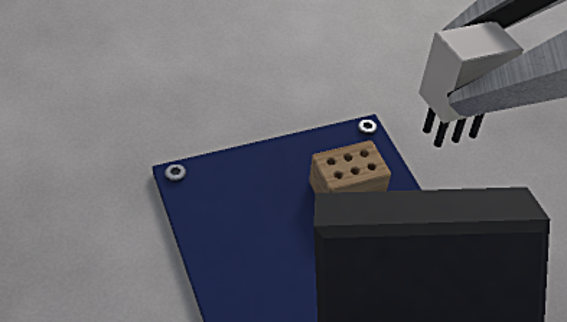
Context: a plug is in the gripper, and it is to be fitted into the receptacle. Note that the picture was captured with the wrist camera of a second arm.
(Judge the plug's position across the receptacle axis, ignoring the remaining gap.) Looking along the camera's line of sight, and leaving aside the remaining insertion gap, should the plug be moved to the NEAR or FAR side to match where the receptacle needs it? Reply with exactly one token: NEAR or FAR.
FAR

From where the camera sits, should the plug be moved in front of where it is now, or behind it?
behind

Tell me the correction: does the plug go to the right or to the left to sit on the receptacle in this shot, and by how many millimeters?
To the left, 22.7 millimeters

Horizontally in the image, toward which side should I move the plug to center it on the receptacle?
The left.

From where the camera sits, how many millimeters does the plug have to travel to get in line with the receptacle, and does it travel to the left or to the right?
22.7 mm, to the left

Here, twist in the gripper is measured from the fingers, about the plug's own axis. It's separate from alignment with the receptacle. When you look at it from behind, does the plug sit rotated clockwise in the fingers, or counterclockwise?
counterclockwise

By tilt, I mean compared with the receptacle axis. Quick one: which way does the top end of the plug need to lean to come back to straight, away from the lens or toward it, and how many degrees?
Toward the lens, 4°

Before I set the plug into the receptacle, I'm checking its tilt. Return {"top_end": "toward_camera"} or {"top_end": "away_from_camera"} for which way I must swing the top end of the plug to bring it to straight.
{"top_end": "toward_camera"}

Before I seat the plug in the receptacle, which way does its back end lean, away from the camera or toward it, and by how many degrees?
Away from the camera, by 4 degrees.
